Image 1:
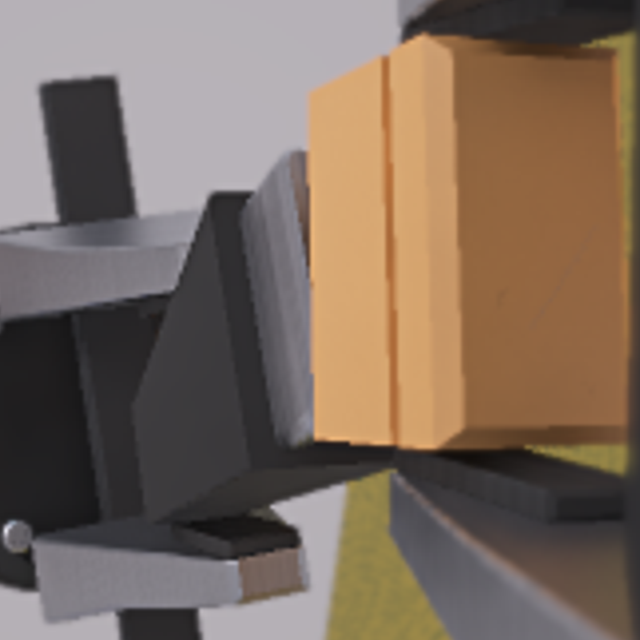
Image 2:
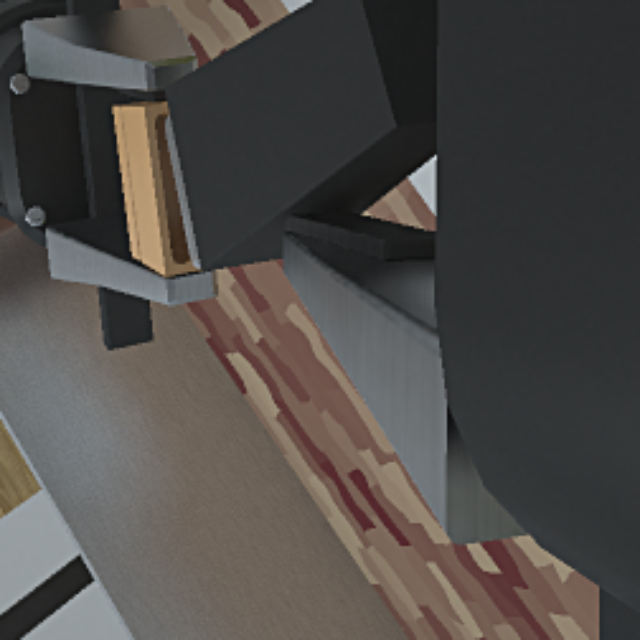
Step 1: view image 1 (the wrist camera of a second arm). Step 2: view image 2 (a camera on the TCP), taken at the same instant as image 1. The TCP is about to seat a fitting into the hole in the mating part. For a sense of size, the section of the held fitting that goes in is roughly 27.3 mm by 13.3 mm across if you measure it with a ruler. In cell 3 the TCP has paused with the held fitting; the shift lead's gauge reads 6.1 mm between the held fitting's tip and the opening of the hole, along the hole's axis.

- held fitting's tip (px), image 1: (369, 270)
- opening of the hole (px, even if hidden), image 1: (397, 265)
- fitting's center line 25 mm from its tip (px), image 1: (282, 356)
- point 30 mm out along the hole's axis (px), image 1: (277, 287)
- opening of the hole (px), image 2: (199, 184)
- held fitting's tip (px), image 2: (211, 188)
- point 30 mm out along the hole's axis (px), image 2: (267, 203)
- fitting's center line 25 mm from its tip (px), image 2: (263, 152)
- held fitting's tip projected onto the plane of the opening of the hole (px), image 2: (199, 184)
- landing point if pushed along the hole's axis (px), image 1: (397, 264)
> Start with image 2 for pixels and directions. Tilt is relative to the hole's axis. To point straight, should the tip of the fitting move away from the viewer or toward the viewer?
toward
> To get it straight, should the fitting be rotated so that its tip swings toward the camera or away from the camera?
Toward the camera
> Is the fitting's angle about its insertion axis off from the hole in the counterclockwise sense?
No.
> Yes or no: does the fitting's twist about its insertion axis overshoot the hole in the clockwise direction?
Yes
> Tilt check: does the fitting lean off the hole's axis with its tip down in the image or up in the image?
down
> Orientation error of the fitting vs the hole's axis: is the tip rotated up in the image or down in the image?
down
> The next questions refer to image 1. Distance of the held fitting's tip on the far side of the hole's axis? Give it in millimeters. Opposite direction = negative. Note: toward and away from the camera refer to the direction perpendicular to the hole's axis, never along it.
0.0
